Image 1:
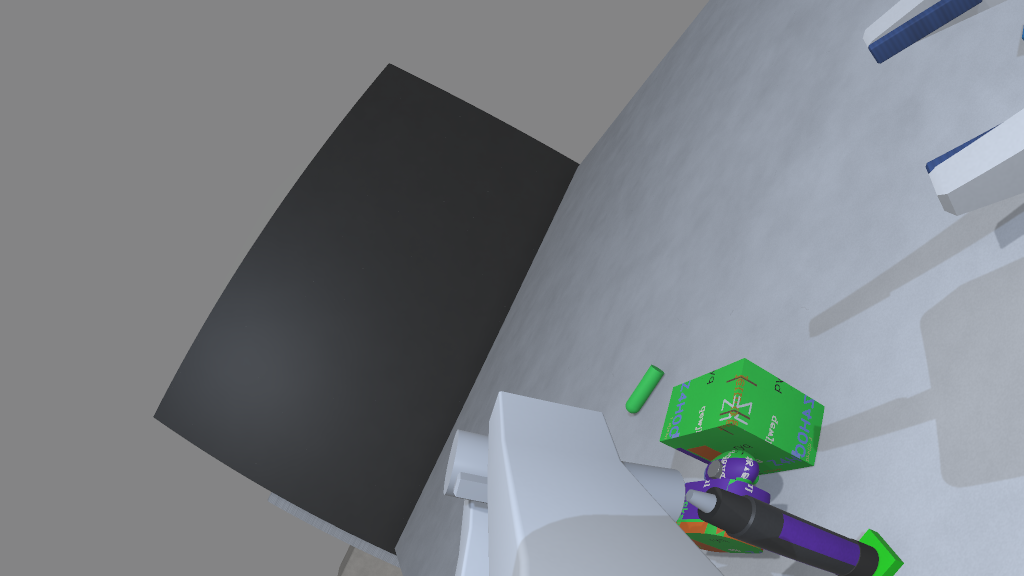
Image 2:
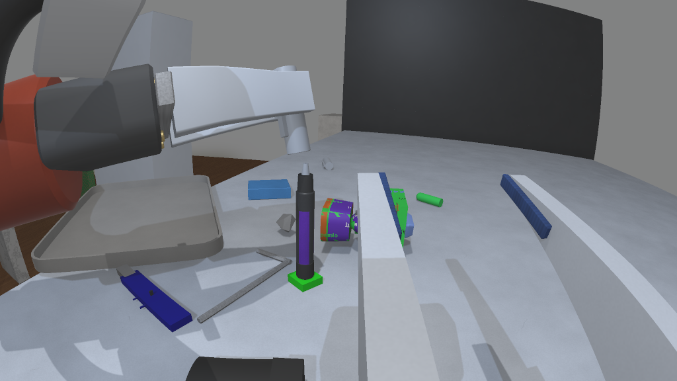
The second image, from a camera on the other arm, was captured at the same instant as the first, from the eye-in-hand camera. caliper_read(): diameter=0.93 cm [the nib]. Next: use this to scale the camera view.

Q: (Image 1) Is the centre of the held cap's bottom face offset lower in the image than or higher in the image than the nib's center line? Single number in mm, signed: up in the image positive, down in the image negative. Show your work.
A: Leading end at [670, 499], nib at [689, 495]
Gap along the axis ≈ 6.3 mm
Pushed straight on, it lands at [692, 508]
Its miss has a component of 10.9 px down in the image
Scale that way ≈ 4.5 px/mm
Offset = 10.9 / 4.5 = 2.4 mm
=> -2.4
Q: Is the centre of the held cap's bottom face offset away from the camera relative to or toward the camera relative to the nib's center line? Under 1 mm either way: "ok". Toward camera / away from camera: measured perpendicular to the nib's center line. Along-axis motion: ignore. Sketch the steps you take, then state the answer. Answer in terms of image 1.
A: Image 1: leading end at [670, 499], nib at [689, 495]
Image 2: leading end at [299, 152], nib at [305, 163]
Let g be the gap along the axis, d the offset away from image 1's camera, and s the offset downward in image 1
s ≈ 2.4 mm
In image 1 it looks 3.4 mm out along the axis: 0.84 g + 0.55 d - 0.01 s = 3.4
In image 2 it looks -3.8 mm across the axis (right is positive): 0.47 d - 0.88 s = -3.8
Solving: g = 6.4 mm, d = -3.6 mm
=> Toward
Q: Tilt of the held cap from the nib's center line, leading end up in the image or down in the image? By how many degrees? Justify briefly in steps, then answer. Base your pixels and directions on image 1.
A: Leading end at [670, 499]
30 mm back along its center line: [536, 479]
If it were straight, that would be at [550, 445]
The difference has a component of 36.5 px down in the image
At about 5.05 px/mm, that's 36.5 / 5.05 = 7.2 mm
Its back end leans asin(7.2 / 30) = 14° that way, so its leading end points up in the image
=> Up, 14°
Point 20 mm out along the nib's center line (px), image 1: [617, 463]
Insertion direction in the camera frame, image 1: [0.87, 0.47, 0.11]
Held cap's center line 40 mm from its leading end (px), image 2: [286, 81]
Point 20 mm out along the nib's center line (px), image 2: [306, 127]
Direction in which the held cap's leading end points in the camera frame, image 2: [0.17, 0.97, 0.16]
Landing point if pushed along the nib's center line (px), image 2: [298, 163]
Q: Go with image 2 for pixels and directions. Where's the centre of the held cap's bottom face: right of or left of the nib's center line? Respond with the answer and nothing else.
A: Left
